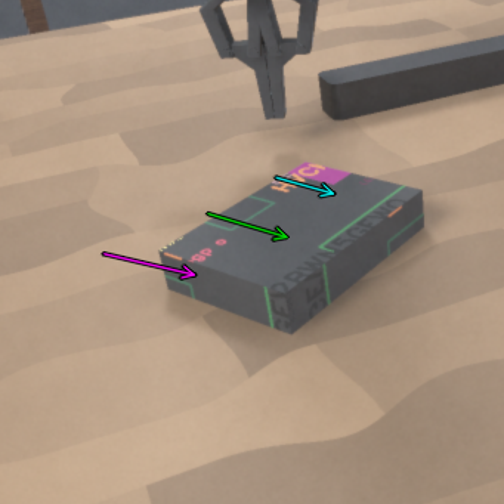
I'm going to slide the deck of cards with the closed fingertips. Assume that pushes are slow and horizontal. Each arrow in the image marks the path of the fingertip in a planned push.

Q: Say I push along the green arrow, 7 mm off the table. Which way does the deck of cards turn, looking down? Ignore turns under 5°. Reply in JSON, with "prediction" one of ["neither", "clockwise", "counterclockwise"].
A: {"prediction": "neither"}

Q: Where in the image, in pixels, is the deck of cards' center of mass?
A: (299, 237)

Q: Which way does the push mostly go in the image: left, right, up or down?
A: right

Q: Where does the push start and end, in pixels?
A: From (207, 213) to (286, 237)
